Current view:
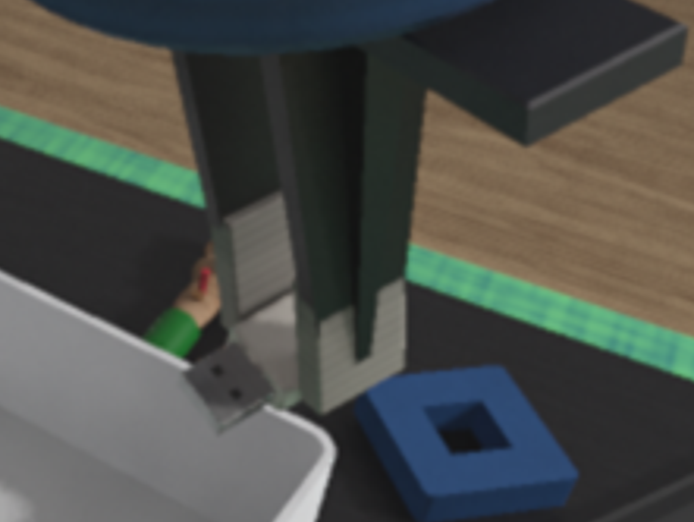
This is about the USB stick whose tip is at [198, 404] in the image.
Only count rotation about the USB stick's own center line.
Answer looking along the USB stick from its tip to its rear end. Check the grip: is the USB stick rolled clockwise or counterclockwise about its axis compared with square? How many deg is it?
clockwise, 21°

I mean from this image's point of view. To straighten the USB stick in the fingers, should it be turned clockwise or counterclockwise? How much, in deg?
counterclockwise, 21°

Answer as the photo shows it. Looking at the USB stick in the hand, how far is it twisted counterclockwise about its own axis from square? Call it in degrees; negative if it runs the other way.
-21
